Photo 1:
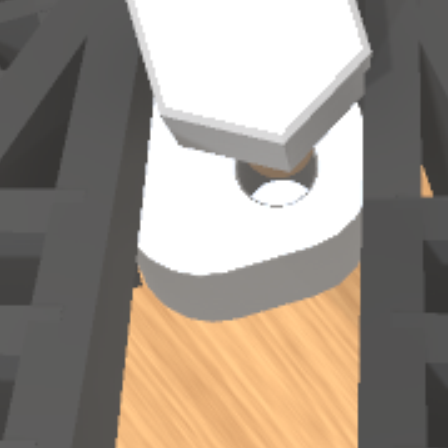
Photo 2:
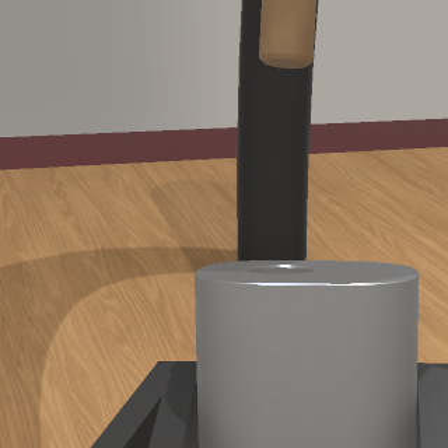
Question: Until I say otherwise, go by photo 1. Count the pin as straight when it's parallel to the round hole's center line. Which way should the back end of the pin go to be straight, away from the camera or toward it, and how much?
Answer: Away from the camera, 10 degrees.

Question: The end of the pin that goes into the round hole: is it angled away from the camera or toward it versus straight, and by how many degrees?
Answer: Away from the camera, 10°

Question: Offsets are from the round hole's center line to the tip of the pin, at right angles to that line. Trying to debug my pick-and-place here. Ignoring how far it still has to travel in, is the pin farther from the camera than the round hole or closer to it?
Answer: Closer

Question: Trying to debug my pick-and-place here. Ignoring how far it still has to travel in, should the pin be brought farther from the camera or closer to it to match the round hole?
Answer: Farther
